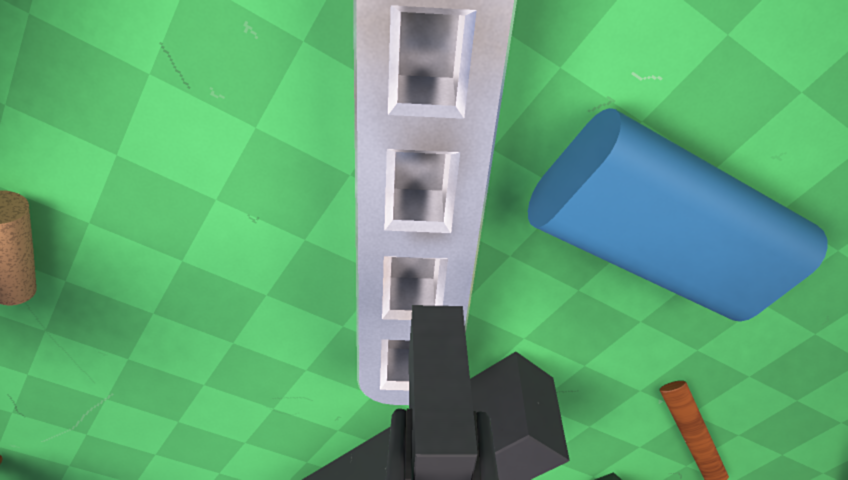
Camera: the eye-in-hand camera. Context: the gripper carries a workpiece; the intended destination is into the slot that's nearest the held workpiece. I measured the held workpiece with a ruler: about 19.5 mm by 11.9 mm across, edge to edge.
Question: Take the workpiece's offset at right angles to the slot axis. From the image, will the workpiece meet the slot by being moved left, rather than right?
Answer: Yes
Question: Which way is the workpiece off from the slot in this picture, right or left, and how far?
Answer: Right, 5.3 mm
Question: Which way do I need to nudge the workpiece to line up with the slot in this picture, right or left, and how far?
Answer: Left, 5.3 mm
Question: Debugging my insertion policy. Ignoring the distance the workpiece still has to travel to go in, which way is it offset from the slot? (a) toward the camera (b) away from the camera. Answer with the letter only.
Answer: a
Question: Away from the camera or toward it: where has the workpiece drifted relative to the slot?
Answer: Toward it
